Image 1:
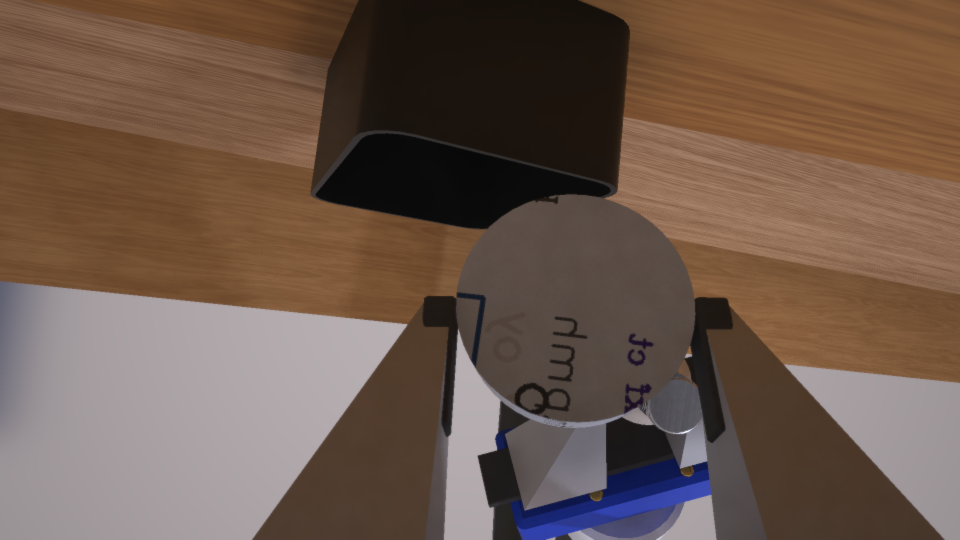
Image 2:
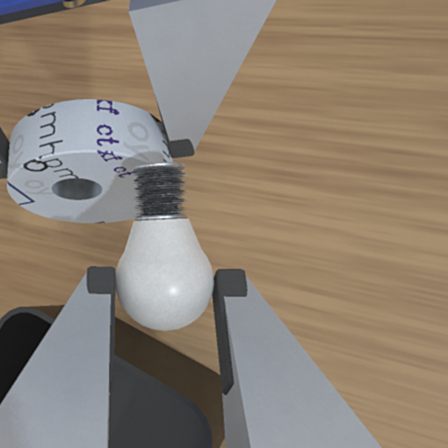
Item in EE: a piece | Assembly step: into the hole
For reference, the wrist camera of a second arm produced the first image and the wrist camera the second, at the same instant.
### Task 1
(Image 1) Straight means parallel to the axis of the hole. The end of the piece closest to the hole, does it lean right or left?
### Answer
It leans right.
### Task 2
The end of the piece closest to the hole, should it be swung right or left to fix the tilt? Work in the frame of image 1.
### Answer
It should be swung left.
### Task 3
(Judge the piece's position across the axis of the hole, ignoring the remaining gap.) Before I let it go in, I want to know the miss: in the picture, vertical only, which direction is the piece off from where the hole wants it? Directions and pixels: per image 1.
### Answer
Down
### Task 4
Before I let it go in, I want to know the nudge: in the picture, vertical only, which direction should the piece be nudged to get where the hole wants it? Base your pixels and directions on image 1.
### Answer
Up
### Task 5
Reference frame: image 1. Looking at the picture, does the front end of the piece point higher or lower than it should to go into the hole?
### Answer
lower
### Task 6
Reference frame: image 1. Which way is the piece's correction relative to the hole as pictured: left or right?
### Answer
Left
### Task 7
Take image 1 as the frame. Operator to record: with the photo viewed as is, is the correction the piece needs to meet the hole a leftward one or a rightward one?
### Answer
Leftward
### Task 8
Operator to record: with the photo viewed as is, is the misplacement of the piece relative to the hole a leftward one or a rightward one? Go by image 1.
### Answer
Rightward
